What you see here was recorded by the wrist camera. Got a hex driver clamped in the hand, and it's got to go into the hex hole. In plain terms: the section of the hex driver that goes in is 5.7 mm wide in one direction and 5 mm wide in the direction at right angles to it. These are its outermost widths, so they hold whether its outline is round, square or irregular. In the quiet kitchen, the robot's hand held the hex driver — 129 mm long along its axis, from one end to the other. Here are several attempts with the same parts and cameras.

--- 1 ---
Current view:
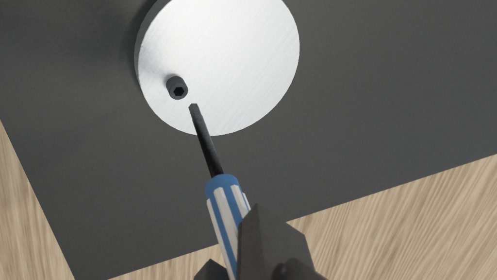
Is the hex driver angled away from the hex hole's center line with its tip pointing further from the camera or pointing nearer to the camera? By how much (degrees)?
nearer, 4.0°
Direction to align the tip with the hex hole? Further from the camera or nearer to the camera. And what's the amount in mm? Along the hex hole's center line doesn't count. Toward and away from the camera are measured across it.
nearer, 5.2 mm
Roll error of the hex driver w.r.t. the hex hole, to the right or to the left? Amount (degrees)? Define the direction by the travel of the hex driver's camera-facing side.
right, 1.1°
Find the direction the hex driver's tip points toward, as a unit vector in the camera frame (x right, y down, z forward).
[-0.30, -0.64, 0.71]

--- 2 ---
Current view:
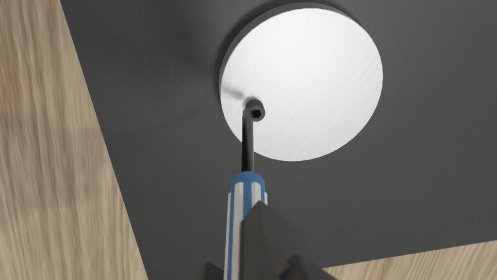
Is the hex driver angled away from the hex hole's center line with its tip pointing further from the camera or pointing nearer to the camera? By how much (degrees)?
nearer, 4.2°
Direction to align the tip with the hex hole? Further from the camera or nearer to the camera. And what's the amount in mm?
further, 5.0 mm
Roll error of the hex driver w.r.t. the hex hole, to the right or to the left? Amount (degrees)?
right, 0.8°
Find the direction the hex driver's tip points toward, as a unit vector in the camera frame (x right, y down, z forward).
[0.00, -0.59, 0.80]

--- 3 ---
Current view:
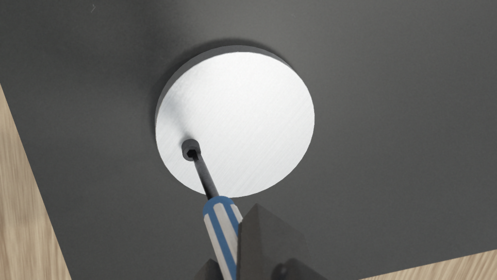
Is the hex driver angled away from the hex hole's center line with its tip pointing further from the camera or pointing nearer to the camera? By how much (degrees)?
further, 4.9°
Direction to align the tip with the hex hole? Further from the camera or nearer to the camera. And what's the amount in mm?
nearer, 2.3 mm
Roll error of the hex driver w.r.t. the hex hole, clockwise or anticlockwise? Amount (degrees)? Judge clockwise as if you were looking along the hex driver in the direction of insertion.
clockwise, 15.9°
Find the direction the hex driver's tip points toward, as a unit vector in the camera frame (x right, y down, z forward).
[-0.27, -0.37, 0.89]

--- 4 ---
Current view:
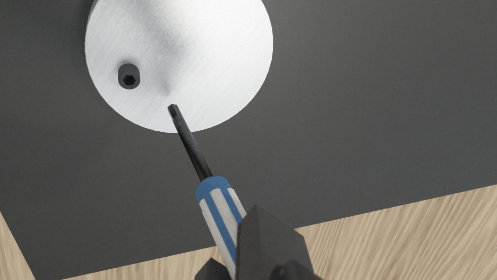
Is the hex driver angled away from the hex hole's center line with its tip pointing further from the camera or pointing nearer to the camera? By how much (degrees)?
nearer, 7.9°
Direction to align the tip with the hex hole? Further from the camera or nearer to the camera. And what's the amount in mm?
nearer, 16.5 mm
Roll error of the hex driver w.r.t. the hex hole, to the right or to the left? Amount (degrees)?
right, 18.2°
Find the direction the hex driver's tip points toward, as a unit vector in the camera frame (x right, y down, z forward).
[-0.40, -0.64, 0.66]

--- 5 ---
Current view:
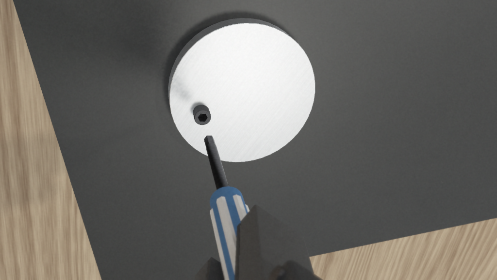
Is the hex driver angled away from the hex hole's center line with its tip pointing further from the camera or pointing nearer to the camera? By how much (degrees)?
0.0°
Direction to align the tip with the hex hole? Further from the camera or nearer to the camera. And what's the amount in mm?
0.0 mm
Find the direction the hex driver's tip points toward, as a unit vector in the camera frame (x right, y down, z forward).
[-0.21, -0.46, 0.86]

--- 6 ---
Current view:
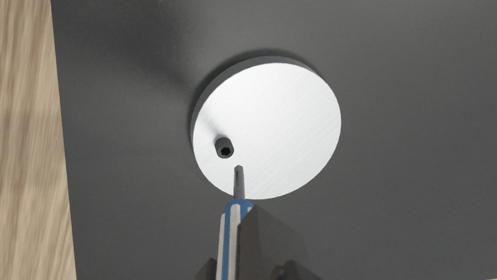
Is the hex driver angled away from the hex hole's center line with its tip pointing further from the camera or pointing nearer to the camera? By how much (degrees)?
further, 15.5°
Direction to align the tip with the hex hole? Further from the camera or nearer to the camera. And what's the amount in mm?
nearer, 8.7 mm
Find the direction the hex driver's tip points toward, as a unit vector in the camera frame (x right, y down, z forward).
[-0.03, -0.28, 0.96]

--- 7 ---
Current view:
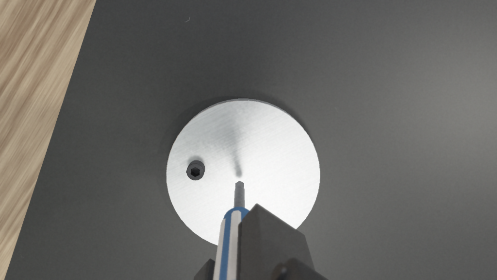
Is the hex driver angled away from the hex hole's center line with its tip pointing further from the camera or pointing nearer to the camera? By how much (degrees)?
0.0°
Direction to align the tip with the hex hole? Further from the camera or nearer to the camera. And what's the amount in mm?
nearer, 1.6 mm
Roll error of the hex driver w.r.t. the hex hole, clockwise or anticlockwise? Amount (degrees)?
anticlockwise, 4.8°
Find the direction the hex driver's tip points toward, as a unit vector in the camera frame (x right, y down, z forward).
[-0.01, -0.19, 0.98]
